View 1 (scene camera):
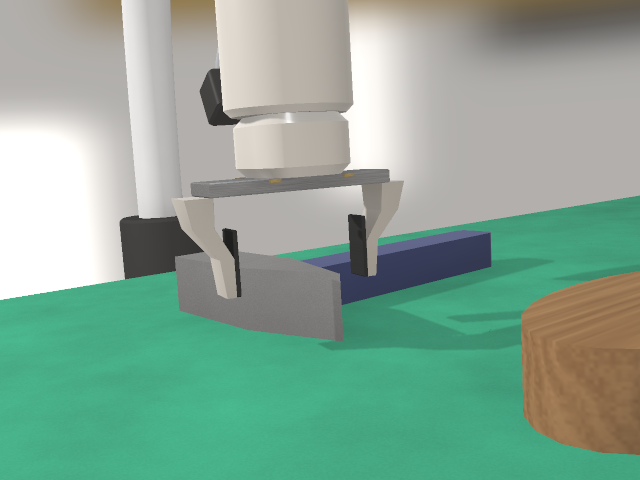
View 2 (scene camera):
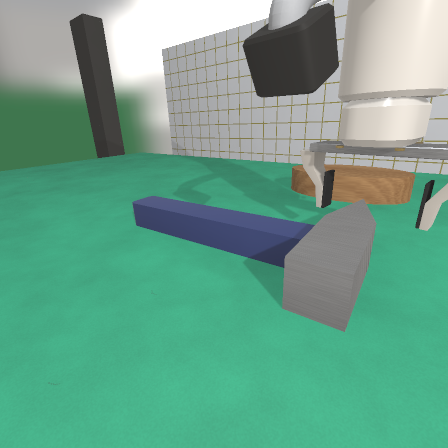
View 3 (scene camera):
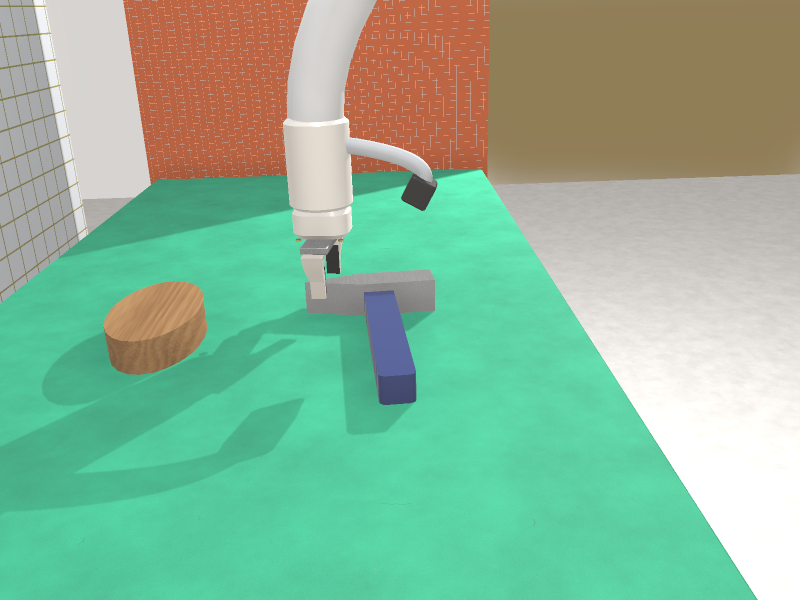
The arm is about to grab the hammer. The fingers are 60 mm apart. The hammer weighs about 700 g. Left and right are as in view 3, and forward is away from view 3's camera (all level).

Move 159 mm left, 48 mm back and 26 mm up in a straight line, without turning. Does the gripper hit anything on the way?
No
